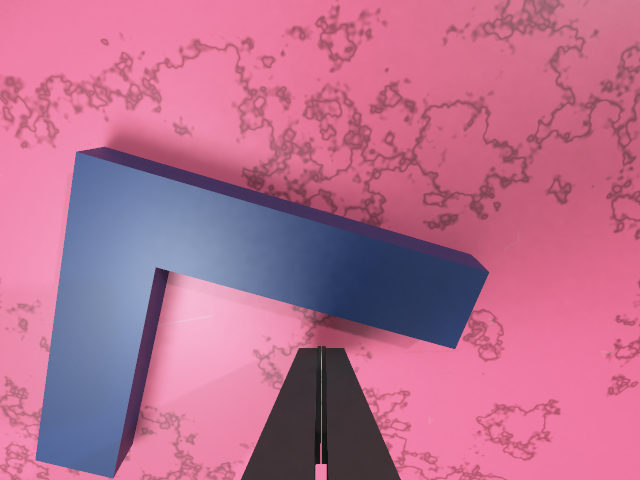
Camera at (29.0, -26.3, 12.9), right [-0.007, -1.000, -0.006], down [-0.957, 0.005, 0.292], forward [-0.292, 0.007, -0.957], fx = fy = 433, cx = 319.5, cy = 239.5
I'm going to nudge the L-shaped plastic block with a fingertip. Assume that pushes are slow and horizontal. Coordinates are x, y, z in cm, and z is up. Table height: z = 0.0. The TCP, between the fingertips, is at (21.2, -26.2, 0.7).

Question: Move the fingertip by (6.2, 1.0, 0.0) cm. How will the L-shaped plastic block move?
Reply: It slides, and turns counterclockwise by about 35° (seen from above).

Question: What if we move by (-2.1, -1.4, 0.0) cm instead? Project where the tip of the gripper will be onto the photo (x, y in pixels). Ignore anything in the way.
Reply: (362, 414)

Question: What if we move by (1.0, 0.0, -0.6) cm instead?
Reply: (321, 322)

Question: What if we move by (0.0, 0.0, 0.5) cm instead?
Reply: (321, 368)
